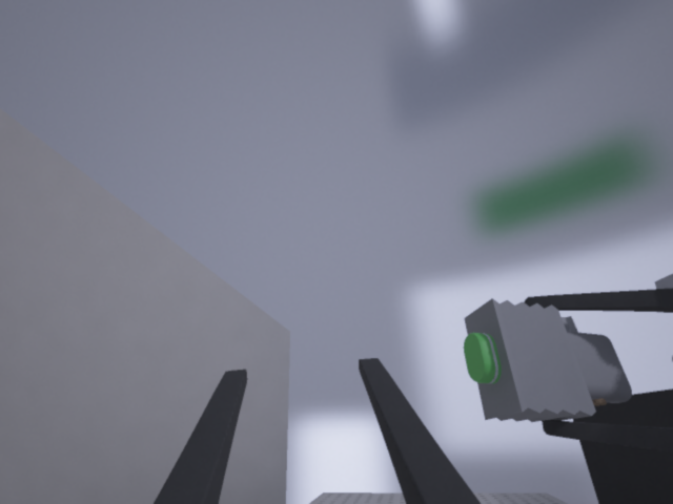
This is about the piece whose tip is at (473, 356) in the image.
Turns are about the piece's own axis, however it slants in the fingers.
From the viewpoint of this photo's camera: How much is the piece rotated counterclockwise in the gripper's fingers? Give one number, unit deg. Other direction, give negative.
12
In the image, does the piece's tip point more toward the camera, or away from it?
Toward
